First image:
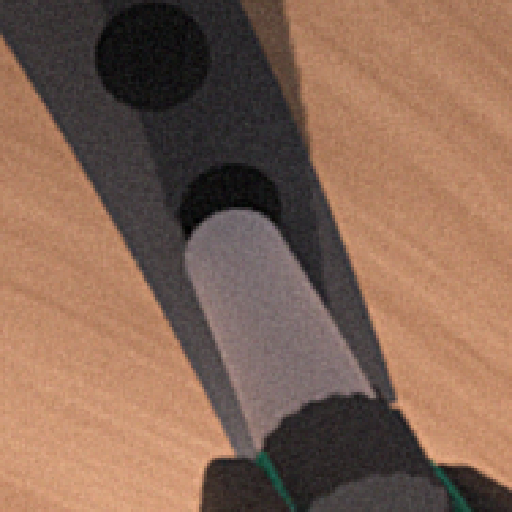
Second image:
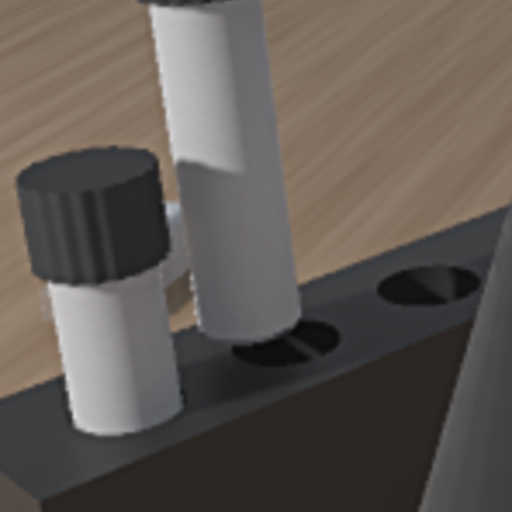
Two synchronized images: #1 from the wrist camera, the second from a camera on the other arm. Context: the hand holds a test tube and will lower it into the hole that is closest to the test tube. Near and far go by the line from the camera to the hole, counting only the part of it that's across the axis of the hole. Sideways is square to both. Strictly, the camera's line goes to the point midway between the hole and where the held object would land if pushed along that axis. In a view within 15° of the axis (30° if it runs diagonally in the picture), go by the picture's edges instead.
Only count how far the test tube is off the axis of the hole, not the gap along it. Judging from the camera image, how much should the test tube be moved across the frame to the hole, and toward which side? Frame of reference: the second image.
5 mm toward the right

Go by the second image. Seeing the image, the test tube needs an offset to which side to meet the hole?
The right
